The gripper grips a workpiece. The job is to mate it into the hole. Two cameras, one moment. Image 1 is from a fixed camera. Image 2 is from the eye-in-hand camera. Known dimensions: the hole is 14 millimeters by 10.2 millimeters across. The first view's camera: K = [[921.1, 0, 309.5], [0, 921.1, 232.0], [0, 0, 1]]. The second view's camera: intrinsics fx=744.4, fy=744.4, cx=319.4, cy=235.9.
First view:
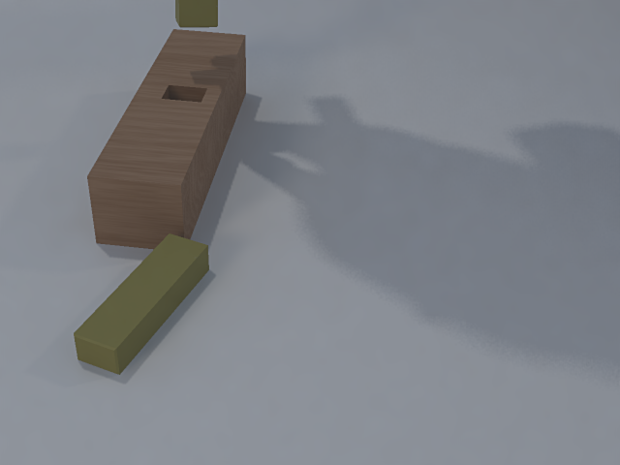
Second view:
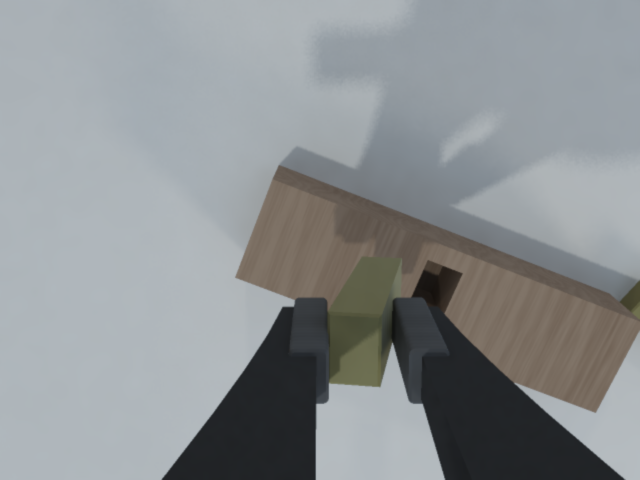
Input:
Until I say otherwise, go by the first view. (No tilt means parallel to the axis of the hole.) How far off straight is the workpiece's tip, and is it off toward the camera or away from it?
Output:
10°, toward the camera

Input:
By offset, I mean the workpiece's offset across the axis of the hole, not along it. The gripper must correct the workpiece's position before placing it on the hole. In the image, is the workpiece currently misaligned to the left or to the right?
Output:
To the right

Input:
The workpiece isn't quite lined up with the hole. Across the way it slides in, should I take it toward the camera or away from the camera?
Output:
toward

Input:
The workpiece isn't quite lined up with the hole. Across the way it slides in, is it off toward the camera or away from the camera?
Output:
away

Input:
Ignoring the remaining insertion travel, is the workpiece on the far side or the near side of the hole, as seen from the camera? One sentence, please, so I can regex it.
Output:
It is on the far side.

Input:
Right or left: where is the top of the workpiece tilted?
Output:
right

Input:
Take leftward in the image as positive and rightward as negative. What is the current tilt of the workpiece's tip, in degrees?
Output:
3°
